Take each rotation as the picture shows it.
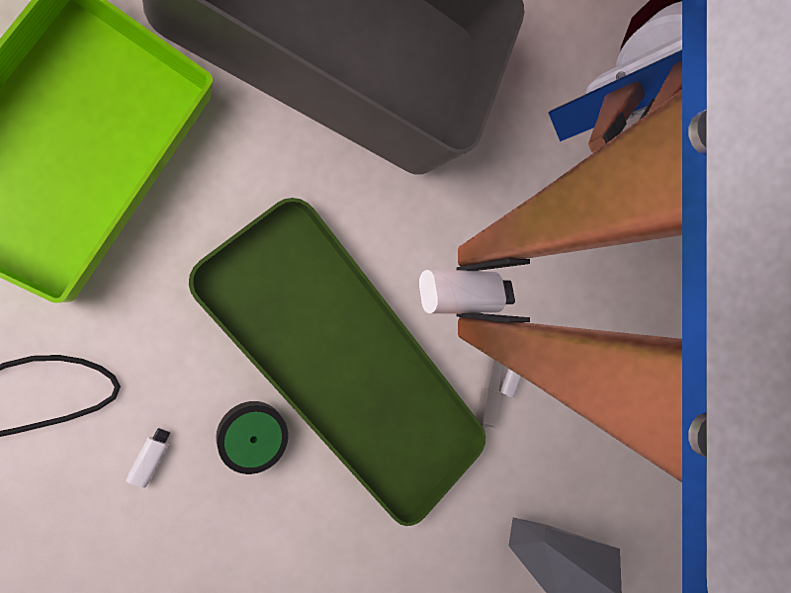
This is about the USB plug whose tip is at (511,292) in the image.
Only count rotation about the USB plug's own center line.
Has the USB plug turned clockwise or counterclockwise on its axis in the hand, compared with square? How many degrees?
Counterclockwise, 14°
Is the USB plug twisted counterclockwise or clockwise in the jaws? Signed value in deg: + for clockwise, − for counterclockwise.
-14
